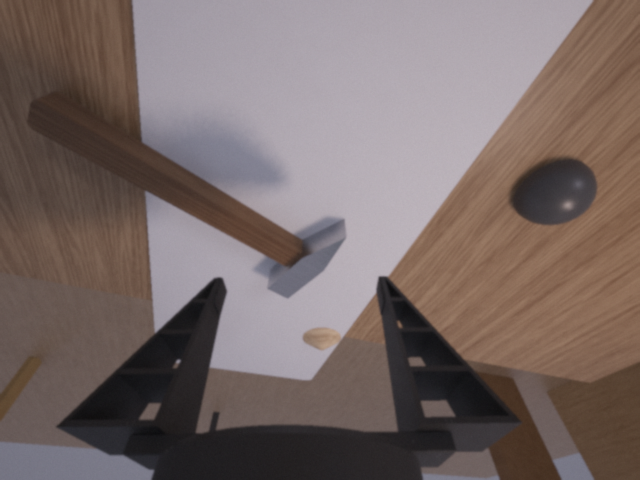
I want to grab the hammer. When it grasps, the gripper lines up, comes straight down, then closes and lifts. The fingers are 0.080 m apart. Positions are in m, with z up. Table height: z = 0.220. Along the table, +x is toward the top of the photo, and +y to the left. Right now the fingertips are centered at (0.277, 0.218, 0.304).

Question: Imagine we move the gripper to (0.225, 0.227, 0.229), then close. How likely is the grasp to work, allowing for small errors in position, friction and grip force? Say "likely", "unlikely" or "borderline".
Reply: borderline
